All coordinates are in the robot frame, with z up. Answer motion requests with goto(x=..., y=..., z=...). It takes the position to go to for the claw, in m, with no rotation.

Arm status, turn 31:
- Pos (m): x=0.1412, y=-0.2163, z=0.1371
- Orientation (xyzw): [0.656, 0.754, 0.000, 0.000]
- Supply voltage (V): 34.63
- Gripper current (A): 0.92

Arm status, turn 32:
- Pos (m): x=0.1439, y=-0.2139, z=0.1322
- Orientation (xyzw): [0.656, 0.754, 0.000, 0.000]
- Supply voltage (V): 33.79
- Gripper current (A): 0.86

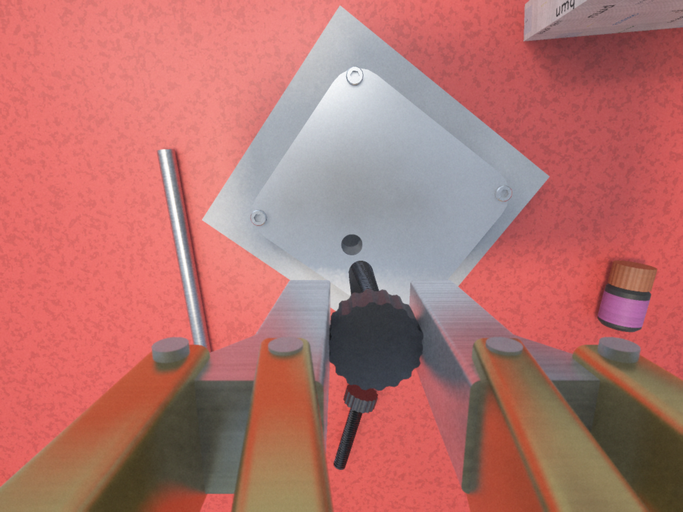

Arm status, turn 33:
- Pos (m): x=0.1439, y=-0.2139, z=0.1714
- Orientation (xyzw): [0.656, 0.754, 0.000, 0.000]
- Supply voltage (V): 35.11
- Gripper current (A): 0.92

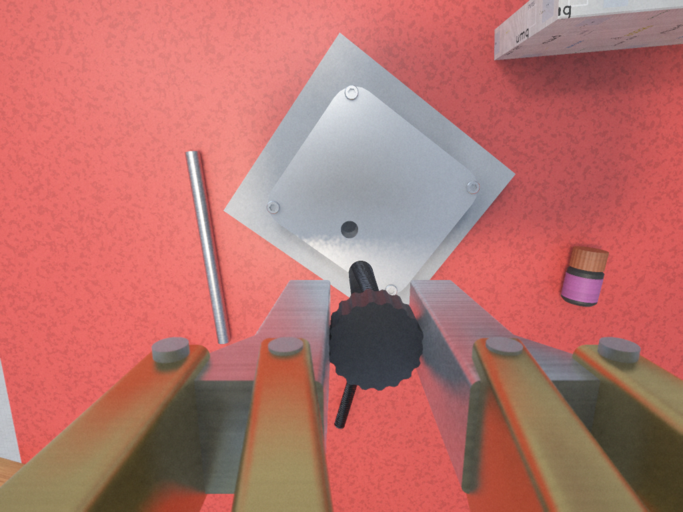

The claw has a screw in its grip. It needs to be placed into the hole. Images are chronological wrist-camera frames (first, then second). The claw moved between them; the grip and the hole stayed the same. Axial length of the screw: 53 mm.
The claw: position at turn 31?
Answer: x=0.1412, y=-0.2163, z=0.1371
